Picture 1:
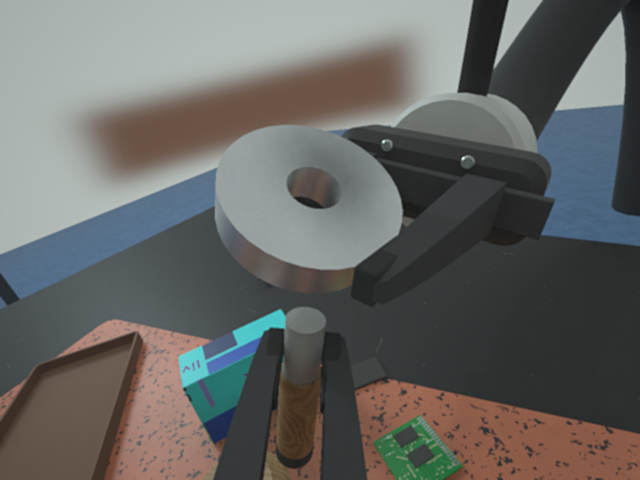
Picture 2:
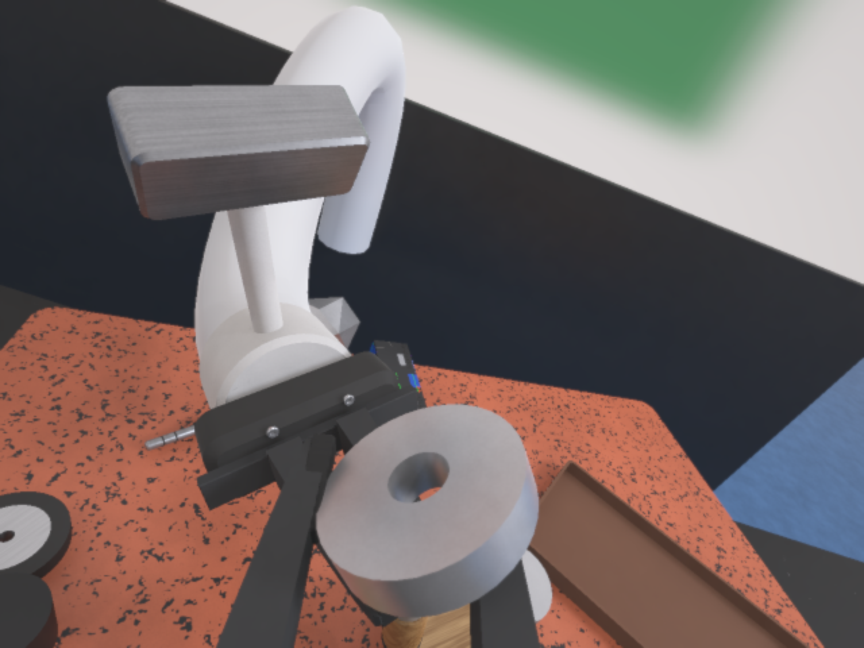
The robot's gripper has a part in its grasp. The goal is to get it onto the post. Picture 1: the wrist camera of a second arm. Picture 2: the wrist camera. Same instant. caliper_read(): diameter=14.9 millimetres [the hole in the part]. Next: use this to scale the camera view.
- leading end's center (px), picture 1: [304, 216]
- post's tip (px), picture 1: [305, 319]
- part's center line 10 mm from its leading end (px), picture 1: [312, 192]
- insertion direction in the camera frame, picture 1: [-0.08, 0.89, 0.45]
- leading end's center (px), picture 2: [435, 511]
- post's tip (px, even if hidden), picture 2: [413, 572]
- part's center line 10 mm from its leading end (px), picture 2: [421, 482]
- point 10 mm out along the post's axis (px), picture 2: [415, 560]
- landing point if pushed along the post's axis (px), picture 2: [422, 567]
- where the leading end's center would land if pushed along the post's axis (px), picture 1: [296, 318]

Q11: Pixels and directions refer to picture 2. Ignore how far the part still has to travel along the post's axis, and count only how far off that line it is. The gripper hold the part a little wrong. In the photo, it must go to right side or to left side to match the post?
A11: Left side

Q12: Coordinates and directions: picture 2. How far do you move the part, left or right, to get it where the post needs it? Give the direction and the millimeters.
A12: 2.3 mm left

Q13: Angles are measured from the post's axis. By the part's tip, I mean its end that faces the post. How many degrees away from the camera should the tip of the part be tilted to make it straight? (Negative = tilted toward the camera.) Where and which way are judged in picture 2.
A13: 12°

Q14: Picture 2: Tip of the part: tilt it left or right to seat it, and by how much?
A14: Left by 26°

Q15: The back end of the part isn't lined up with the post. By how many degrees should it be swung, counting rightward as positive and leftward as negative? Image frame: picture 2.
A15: +26°

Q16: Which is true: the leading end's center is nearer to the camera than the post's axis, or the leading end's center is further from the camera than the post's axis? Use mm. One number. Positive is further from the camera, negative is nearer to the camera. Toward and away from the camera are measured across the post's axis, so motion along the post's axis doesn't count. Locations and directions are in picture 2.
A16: +2.0

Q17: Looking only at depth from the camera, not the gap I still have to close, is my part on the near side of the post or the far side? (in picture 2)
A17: It's on the far side.

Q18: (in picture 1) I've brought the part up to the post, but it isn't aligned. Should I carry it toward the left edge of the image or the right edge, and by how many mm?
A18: The right edge, 3.0 mm
